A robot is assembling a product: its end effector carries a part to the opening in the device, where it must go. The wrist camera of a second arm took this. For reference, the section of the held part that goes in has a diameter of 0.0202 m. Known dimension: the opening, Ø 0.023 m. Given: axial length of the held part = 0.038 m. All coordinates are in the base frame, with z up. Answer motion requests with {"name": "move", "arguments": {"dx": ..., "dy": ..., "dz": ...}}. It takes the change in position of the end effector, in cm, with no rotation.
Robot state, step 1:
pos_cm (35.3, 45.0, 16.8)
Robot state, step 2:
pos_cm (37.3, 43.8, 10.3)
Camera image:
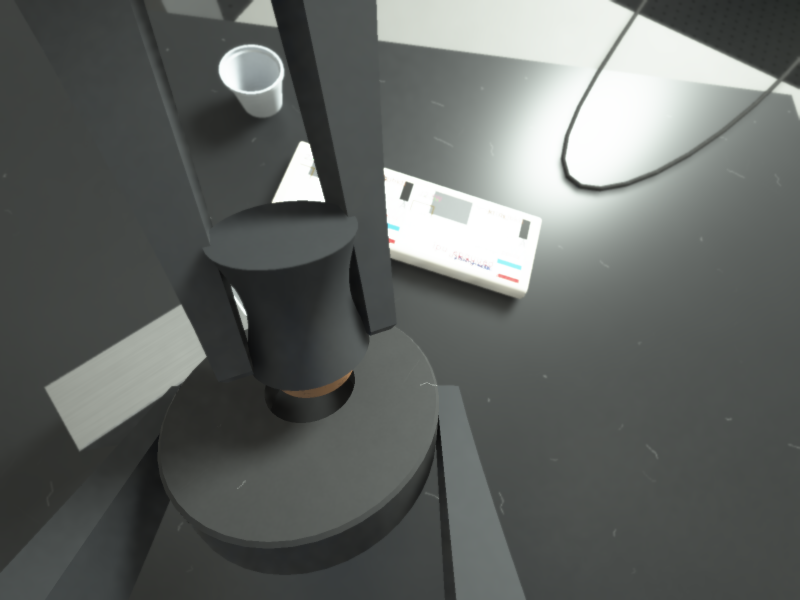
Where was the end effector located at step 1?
(35.3, 45.0, 16.8)
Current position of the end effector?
(37.3, 43.8, 10.3)
